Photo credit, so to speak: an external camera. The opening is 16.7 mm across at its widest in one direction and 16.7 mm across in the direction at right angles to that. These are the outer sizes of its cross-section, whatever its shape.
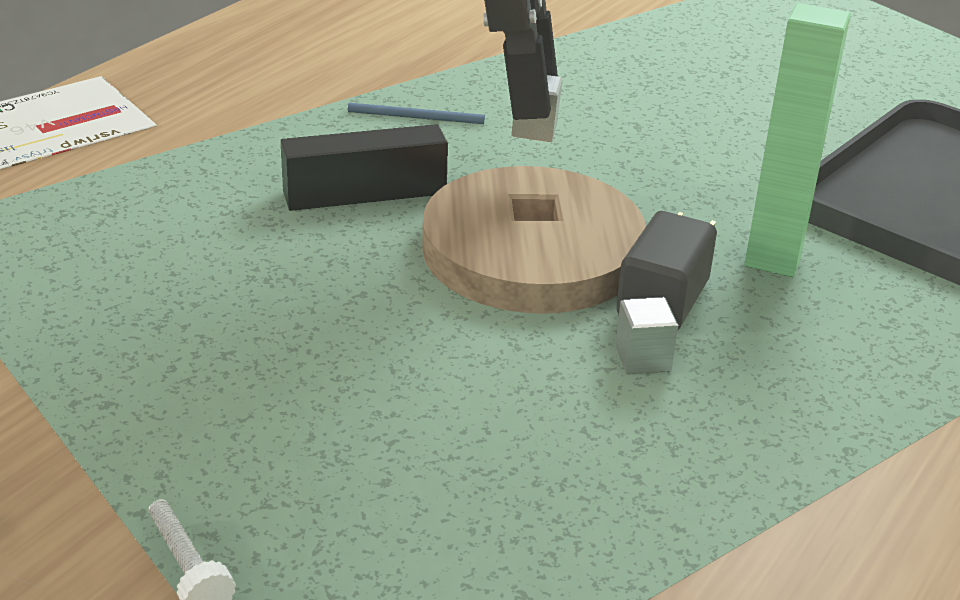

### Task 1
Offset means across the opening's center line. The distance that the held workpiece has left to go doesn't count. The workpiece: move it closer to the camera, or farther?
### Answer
Closer

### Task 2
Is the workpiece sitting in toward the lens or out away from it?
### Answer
out

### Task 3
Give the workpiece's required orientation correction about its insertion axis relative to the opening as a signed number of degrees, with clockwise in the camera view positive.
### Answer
-13°

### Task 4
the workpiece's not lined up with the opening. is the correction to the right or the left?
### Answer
to the right
